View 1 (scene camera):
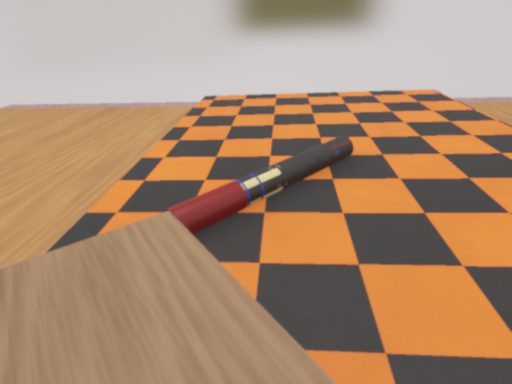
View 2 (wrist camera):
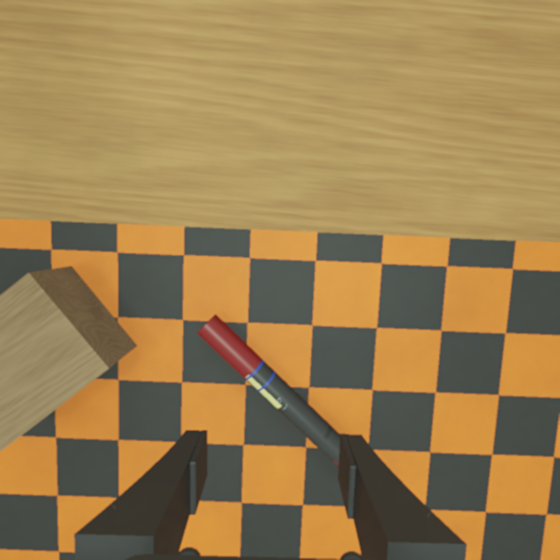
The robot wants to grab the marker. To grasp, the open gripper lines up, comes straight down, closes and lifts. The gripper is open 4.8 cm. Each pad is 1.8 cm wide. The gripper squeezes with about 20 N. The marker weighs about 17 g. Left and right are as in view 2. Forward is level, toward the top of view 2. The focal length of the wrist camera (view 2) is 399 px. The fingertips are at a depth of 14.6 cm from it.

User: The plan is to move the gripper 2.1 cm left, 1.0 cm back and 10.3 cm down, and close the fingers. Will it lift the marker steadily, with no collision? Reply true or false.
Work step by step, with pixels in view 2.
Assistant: Open fingertips: (204, 377) and (281, 379)
Their height above the table: 0.8 cm
Way in: a finger hits the marker at (281, 398).
Answer: false

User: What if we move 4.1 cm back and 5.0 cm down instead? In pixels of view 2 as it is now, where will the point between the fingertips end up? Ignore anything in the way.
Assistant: (275, 477)

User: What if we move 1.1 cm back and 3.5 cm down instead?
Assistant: (274, 435)

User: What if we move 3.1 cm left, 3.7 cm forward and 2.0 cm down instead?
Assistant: (196, 341)

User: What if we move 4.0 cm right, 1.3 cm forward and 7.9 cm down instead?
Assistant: (346, 353)
